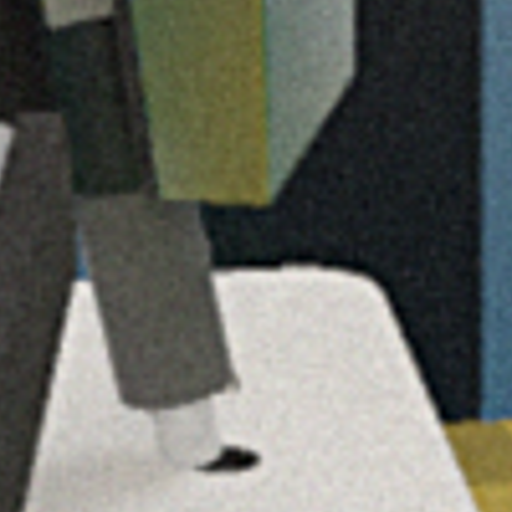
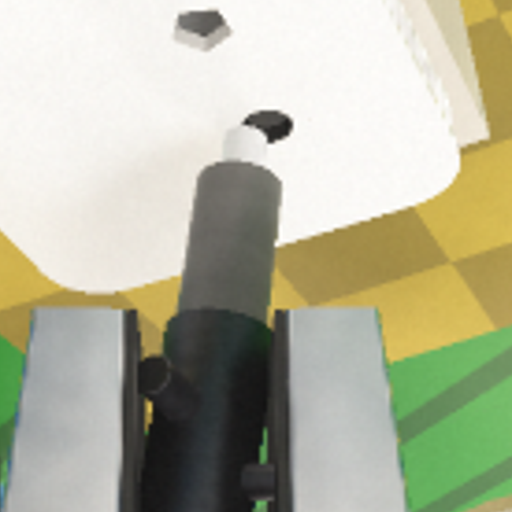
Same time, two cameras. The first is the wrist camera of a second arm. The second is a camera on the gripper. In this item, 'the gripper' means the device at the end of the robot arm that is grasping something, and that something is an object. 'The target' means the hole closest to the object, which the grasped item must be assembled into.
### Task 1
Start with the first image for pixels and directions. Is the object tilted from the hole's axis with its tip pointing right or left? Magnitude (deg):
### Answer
right, 10 degrees
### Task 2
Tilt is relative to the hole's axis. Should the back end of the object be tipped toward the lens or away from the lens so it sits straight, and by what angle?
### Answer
Away from the lens, 2°
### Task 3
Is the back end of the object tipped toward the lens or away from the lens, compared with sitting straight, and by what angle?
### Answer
Toward the lens, 2°
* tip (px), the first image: [193, 455]
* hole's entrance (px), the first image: [225, 459]
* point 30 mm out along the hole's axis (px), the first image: [214, 52]
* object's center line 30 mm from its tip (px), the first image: [100, 59]
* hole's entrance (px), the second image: [267, 126]
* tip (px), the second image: [246, 137]
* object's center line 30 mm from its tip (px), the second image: [208, 414]
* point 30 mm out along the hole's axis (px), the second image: [287, 389]
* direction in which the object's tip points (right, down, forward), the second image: [0.13, -0.79, 0.60]
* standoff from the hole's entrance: 0.5 mm
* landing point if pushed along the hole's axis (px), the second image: [245, 133]
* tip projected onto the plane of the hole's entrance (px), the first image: [193, 461]
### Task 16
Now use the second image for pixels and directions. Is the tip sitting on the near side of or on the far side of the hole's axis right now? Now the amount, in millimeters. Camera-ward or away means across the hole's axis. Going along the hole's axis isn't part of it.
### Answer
far side, 0.8 mm
